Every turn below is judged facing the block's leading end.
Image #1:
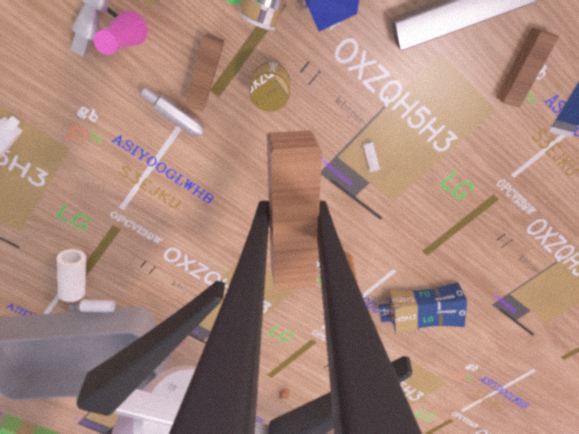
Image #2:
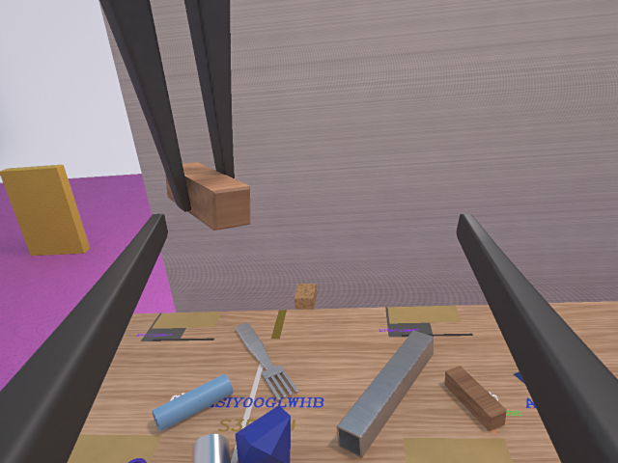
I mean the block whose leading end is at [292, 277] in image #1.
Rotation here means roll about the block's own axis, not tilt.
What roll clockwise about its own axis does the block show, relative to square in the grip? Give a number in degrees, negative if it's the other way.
7.8
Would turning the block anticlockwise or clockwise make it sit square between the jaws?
Anticlockwise
